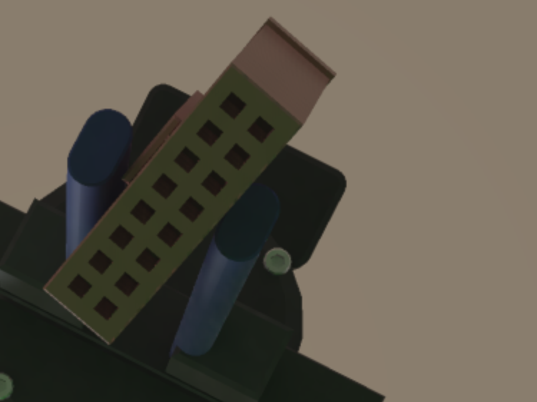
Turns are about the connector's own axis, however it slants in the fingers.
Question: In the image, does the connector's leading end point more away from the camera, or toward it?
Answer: toward

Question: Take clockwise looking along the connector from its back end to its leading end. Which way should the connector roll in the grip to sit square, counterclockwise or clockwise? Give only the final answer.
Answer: clockwise

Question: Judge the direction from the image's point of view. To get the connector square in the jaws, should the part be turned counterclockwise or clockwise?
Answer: counterclockwise
